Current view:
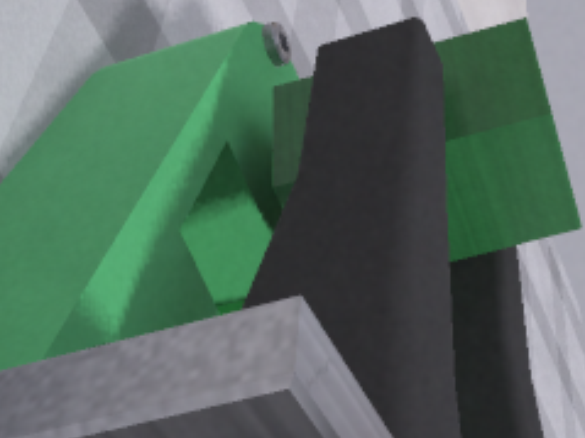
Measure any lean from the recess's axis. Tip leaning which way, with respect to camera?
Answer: Toward the camera.
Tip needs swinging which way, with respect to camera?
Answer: Away from the camera.
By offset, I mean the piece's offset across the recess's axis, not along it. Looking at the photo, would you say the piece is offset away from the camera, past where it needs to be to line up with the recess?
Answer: Yes
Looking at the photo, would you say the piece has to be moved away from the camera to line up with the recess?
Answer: No
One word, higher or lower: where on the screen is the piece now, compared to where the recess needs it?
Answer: higher
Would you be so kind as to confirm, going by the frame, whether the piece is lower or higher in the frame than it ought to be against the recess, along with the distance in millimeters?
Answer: Higher, 6.3 mm
